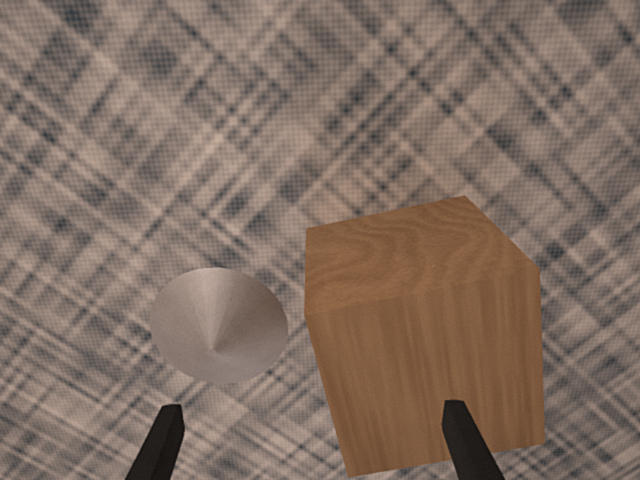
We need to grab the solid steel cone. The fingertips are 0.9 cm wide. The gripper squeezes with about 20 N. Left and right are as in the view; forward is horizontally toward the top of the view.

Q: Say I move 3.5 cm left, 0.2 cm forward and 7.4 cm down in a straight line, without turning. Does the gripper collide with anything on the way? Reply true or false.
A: true
